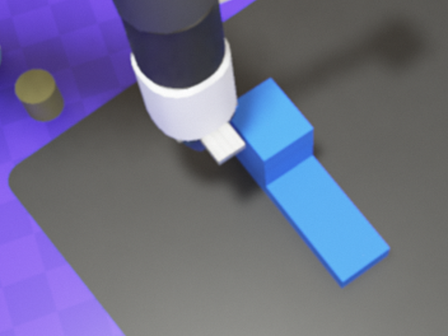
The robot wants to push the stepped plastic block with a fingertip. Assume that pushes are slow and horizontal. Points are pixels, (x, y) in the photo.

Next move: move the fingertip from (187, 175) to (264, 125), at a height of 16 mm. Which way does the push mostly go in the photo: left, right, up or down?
right

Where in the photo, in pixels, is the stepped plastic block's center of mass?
(287, 164)

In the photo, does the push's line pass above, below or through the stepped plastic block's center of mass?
Above it

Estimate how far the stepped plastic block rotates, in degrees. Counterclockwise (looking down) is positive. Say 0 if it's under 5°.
-33
